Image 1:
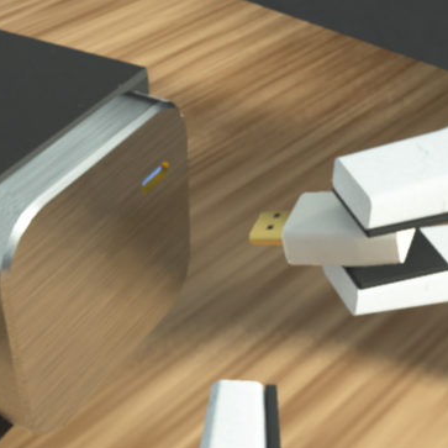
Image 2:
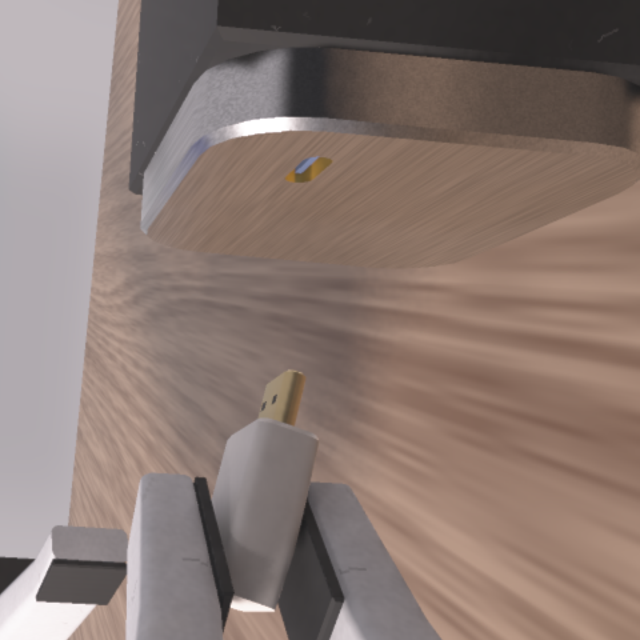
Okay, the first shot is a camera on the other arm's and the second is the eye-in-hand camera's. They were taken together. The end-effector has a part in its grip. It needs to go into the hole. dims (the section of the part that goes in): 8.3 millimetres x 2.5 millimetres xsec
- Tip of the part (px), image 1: [256, 227]
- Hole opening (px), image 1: [155, 177]
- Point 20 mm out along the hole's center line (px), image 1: [251, 207]
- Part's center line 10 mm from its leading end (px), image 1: [312, 227]
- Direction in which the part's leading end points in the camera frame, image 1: [-0.90, 0.00, 0.43]
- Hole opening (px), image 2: [307, 170]
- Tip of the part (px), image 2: [286, 379]
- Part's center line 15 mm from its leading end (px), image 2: [255, 504]
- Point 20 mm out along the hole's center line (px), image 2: [302, 342]
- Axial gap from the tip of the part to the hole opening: 23.6 mm
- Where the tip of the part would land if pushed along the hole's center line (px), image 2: [293, 183]
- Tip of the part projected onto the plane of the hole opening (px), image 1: [140, 190]
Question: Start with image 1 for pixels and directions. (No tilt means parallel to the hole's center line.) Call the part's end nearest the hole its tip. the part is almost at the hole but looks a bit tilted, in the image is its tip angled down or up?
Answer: its tip is angled down.
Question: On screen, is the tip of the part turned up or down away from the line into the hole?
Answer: down
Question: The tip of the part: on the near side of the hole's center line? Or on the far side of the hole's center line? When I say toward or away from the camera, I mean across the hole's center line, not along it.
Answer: Near side
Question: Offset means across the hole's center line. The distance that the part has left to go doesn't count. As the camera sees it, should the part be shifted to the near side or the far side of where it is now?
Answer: the far side
